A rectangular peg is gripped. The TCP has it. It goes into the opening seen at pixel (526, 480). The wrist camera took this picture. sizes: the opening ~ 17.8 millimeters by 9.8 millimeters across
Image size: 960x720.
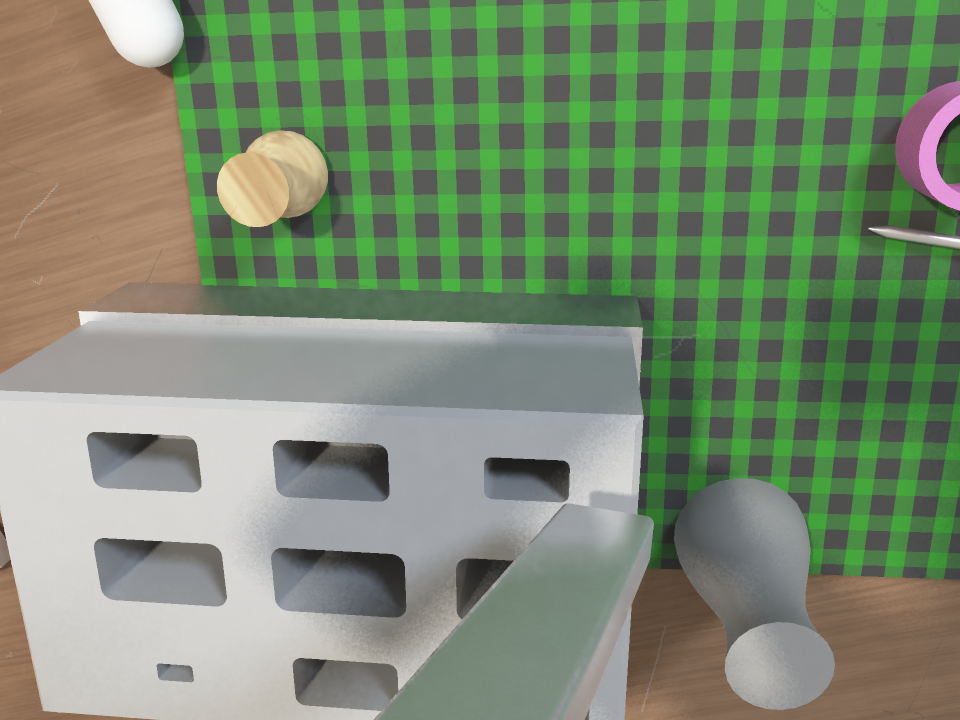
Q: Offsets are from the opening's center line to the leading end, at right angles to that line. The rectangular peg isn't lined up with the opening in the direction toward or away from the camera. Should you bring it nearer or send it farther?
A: Farther
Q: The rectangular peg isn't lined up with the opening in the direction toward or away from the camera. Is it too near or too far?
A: Too near
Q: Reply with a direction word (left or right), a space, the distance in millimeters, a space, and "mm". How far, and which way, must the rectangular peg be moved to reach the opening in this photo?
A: left 15.7 mm
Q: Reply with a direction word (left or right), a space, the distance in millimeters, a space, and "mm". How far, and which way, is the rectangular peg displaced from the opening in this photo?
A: right 15.7 mm
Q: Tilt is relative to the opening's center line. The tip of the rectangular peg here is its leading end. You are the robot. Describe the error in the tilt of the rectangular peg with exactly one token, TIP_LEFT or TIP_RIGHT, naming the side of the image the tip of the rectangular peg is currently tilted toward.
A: TIP_RIGHT
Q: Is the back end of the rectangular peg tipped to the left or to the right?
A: left
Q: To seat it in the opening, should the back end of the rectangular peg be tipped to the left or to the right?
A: right
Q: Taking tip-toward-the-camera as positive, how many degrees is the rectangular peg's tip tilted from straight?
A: -14 degrees
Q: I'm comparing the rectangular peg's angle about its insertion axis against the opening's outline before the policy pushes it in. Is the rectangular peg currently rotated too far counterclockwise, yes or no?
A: No.
